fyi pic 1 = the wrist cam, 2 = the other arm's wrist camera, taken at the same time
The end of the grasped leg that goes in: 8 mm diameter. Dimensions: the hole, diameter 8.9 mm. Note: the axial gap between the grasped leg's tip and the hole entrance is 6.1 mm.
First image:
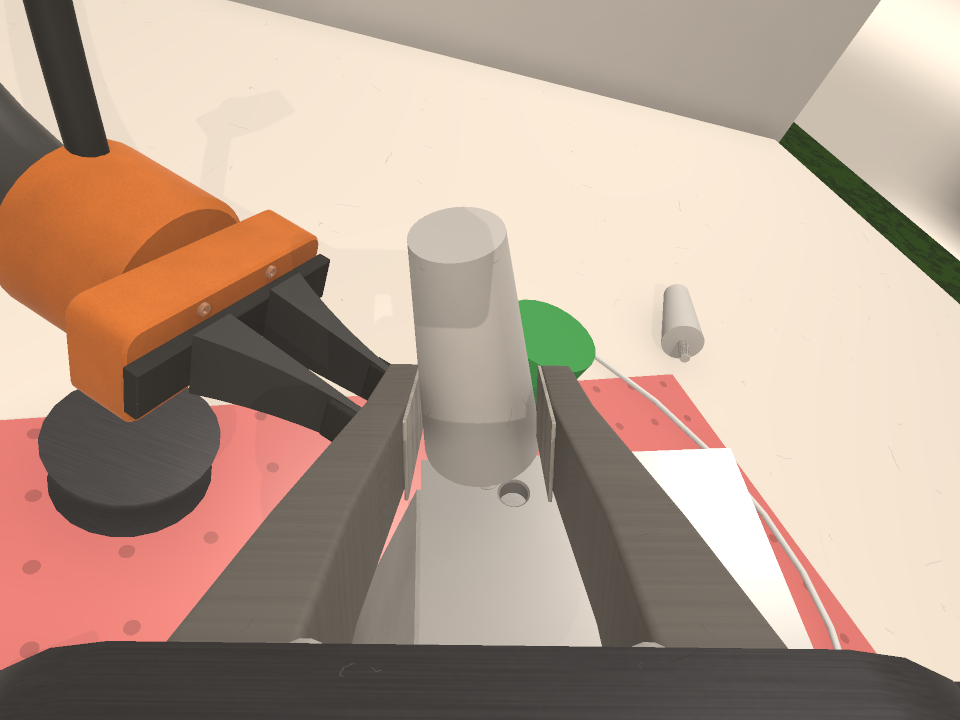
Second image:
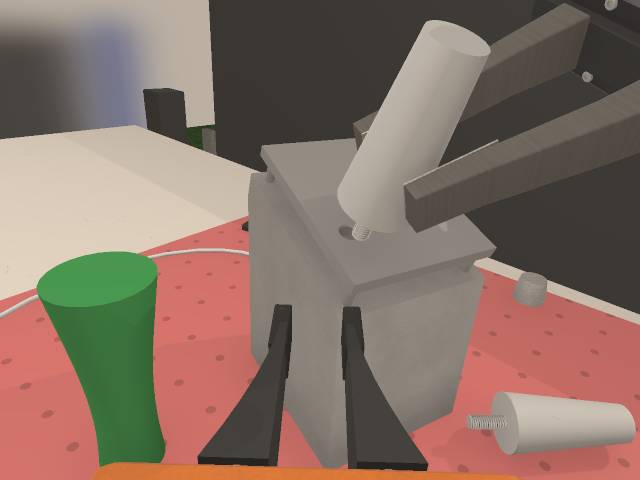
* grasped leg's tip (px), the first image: (487, 479)
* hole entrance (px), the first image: (513, 492)
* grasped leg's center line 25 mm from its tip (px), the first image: (480, 427)
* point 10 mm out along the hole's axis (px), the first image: (515, 473)
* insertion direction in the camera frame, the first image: [-0.01, 0.72, 0.70]
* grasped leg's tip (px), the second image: (360, 235)
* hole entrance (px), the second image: (349, 232)
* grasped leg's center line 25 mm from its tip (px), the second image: (380, 194)
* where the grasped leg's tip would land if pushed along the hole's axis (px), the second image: (356, 244)
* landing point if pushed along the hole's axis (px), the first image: (487, 491)
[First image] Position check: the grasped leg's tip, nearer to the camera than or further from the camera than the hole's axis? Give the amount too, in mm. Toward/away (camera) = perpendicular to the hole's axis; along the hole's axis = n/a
0.1 mm further
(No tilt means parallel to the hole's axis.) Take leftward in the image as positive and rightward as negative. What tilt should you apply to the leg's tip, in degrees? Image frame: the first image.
5°
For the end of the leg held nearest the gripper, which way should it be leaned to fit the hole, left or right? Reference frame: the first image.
right
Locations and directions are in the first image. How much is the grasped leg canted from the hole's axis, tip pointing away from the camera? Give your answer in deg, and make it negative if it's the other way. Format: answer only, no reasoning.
+1
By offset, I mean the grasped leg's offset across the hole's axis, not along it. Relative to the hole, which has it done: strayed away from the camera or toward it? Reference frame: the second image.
toward
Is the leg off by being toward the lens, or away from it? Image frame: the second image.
Toward the lens, 6.7 mm.
